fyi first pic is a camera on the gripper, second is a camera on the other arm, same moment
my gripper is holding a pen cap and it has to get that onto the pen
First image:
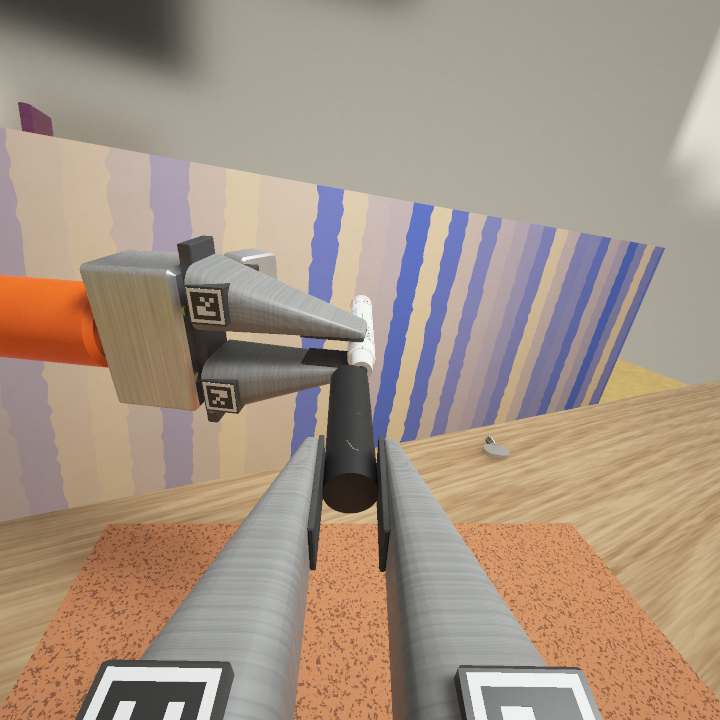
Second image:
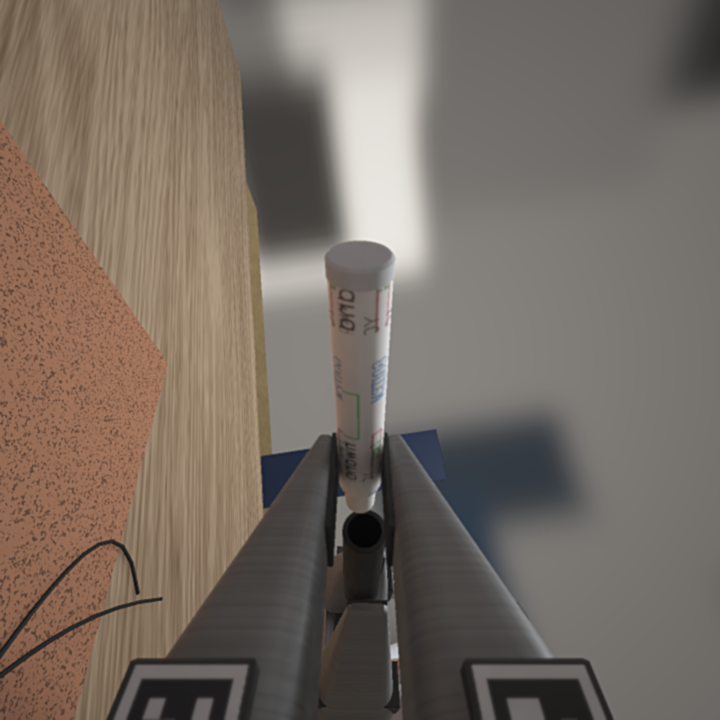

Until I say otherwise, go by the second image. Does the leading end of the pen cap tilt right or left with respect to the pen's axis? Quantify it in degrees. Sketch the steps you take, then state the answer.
Leading end at (364, 530)
50 mm back along its center line: (361, 583)
If it were straight, that would be at (363, 587)
The difference has a component of 2.4 px left
At about 2.39 px/mm, that's 2.4 / 2.39 = 1.0 mm
Its tail end leans asin(1.0 / 50) = 1° that way, so its leading end points right
So: 1° right
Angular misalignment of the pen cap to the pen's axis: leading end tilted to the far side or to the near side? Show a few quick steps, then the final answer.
Leading end at (364, 530)
50 mm back along its center line: (361, 583)
If it were straight, that would be at (363, 587)
The difference has a component of 4.1 px to the far side
At about 2.61 px/mm, that's 4.1 / 2.61 = 1.6 mm
Its tail end leans asin(1.6 / 50) = 2° that way, so its leading end points to the near side
So: near side
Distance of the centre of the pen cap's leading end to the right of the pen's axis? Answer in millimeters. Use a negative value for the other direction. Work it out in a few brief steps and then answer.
Leading end at (364, 530), pen at (359, 511)
Gap along the axis ≈ 3.7 mm
Pushed straight on, it lands at (364, 524)
Its miss has a component of 4.8 px right
Scale that way ≈ 3.02 px/mm
Offset = 4.8 / 3.02 = 1.6 mm
So: 1.6
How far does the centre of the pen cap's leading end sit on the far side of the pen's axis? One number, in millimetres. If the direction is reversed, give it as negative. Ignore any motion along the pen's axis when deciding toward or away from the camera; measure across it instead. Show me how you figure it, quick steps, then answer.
The second image: leading end at (364, 530), pen at (359, 511)
The first image: leading end at (349, 381), pen at (361, 380)
Let g be the gap along the axis, d the offset away from the second image's camera, and s the offset to the right in the second image
s ≈ 1.6 mm
In the second image it looks 5.9 mm out along the axis: 0.47 g - 0.88 d + 0.01 s = 5.9
In the first image it looks -4.7 mm across the axis (right is positive): 1.0 d + 0.03 s = -4.7
Solving: g = 3.6 mm, d = -4.7 mm
So: -4.7
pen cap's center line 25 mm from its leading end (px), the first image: (349, 419)
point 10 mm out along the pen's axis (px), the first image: (361, 393)
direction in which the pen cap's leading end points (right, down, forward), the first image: [-0.03, -0.47, 0.88]
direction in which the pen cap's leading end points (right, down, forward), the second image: [0.02, -0.74, -0.67]
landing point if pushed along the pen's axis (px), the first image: (349, 376)
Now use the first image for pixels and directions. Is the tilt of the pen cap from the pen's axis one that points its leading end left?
yes
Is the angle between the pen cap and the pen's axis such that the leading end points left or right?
left
